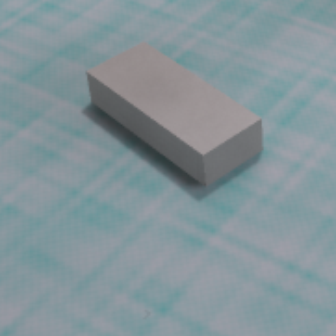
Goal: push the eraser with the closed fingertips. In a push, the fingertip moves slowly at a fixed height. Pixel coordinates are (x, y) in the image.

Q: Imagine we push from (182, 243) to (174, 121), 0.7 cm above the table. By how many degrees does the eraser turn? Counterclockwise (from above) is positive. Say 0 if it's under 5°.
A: 26
